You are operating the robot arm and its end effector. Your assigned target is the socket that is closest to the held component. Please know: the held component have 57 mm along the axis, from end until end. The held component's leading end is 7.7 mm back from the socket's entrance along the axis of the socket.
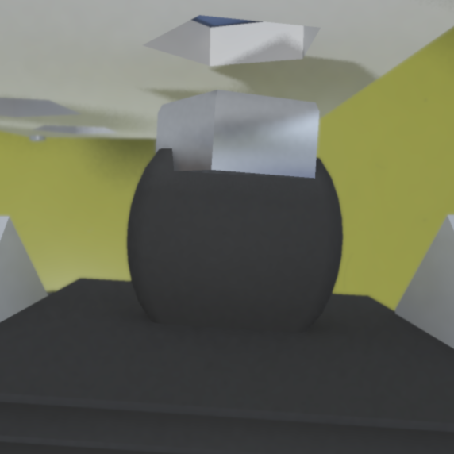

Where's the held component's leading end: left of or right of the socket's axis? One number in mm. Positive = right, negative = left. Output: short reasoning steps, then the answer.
Tip at x=241, y=108, socket at x=234, y=45
Gap along the axis ≈ 7.7 mm
Pushed straight in, it lands at x=242, y=51
Its miss has a component of 8.3 px right
Scale that way ≈ 7.48 px/mm
Offset = 8.3 / 7.48 = 1.1 mm
=> 1.1
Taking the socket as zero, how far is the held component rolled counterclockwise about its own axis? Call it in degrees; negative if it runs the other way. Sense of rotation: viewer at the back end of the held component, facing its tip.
-2
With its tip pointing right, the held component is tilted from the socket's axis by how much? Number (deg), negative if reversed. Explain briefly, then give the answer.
Tip at x=241, y=108
30 mm back along its center line: x=228, y=322
If it were straight, that would be at x=236, y=320
The difference has a component of 8.6 px left
At about 7.03 px/mm, that's 8.6 / 7.03 = 1.2 mm
Its back end leans asin(1.2 / 30) = 2° that way, so its tip points right
=> 2
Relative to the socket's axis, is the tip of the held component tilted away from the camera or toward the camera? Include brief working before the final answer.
Tip at x=241, y=108
30 mm back along its center line: x=228, y=322
If it were straight, that would be at x=236, y=320
The difference has a component of 3.4 px toward the camera
At about 2.07 px/mm, that's 3.4 / 2.07 = 1.6 mm
Its back end leans asin(1.6 / 30) = 3° that way, so its tip points away from the camera
=> Away
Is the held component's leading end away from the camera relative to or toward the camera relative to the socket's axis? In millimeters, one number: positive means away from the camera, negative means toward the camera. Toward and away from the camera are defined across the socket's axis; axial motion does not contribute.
3.2
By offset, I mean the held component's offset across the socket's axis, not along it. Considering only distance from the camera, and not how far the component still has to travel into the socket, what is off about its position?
It is too far from the camera
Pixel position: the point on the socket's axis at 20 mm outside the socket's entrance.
x=231, y=198
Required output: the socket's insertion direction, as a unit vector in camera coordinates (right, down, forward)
[0.01, -1.00, -0.09]
